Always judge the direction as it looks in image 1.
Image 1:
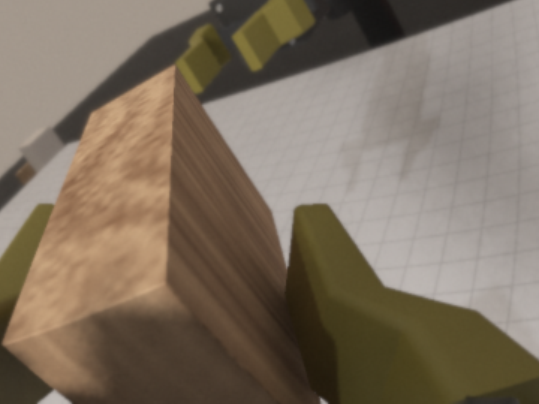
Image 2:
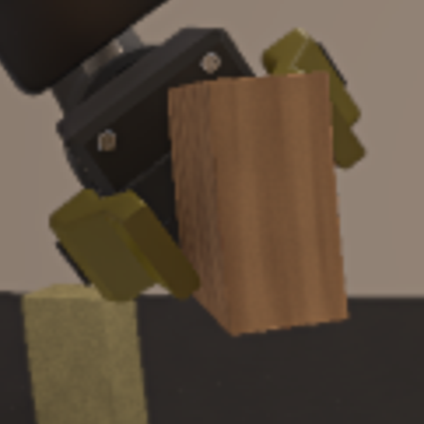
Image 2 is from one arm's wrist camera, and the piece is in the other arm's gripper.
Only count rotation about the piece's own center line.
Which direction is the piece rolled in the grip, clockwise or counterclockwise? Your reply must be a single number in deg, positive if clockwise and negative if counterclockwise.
-32
